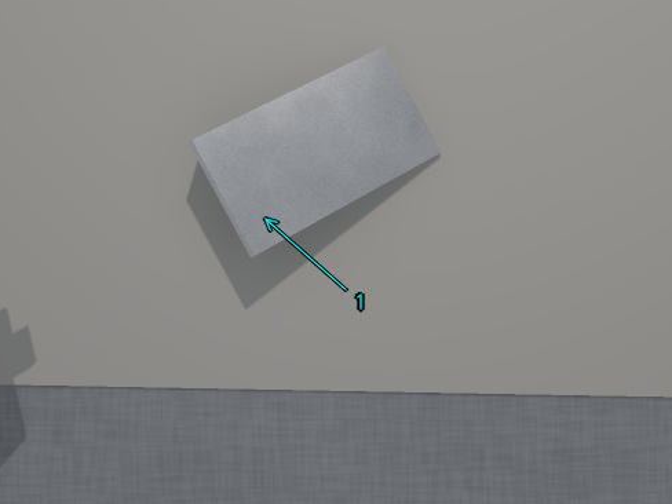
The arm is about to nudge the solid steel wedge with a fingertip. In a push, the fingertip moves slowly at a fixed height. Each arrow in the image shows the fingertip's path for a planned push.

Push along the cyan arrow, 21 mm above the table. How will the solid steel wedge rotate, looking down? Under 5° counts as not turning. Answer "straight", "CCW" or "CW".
CW
